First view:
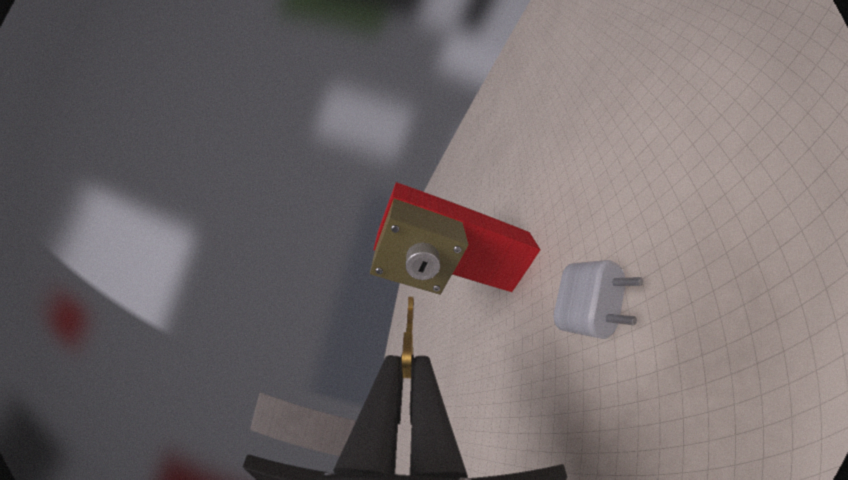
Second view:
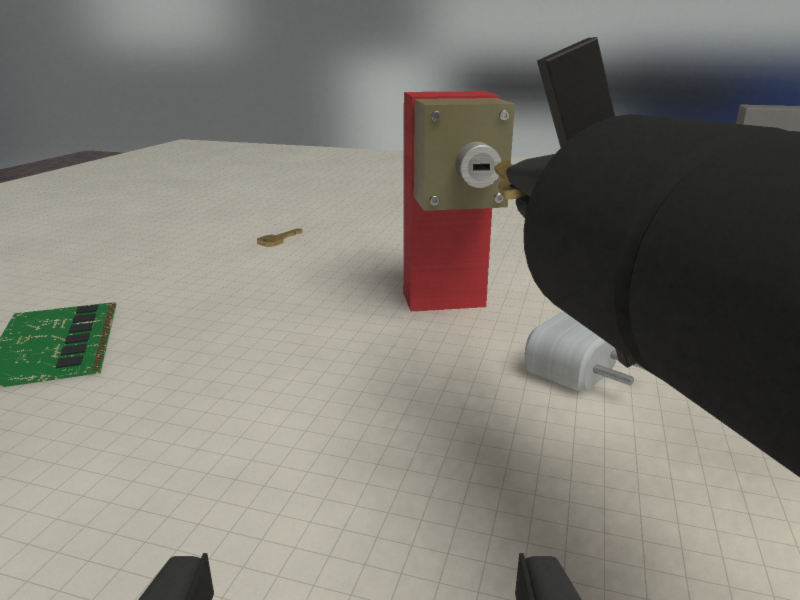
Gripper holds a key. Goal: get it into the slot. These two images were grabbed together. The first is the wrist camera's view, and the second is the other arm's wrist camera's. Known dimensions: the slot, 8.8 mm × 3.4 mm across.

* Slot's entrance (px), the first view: [422, 266]
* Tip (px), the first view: [411, 298]
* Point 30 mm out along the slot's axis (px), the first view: [423, 299]
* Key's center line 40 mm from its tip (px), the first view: [407, 361]
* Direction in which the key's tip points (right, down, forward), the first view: [0.01, -0.56, 0.83]
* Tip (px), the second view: [501, 165]
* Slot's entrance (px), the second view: [481, 167]
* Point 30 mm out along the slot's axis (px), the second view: [498, 179]
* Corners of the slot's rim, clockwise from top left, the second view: [473, 163], [490, 163], [489, 170], [472, 170]
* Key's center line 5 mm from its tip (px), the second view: [504, 167]
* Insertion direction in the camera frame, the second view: [-0.15, -0.39, 0.91]
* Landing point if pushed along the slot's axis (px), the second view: [482, 152]
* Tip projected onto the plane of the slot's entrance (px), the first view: [412, 263]
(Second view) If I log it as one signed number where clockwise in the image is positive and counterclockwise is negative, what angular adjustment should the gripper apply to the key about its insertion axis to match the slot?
21.3°
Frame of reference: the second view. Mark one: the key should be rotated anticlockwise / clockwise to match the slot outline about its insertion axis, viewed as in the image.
clockwise
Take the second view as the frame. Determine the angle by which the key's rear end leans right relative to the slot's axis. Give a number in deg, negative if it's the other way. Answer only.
-3.4
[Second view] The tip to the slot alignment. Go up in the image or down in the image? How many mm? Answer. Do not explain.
Down, 7 mm
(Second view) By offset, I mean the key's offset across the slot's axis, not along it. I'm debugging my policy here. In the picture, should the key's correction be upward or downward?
Downward
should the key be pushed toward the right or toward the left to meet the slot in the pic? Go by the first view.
toward the right
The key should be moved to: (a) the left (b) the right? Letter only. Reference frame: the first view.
b
